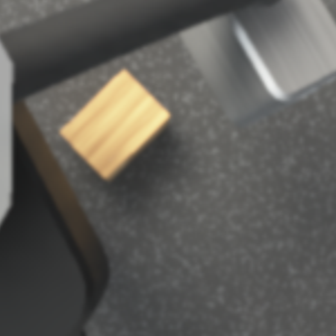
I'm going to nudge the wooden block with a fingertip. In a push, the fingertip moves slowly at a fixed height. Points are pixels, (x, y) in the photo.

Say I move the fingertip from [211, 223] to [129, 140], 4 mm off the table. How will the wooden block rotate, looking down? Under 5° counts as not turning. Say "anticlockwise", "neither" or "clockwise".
neither
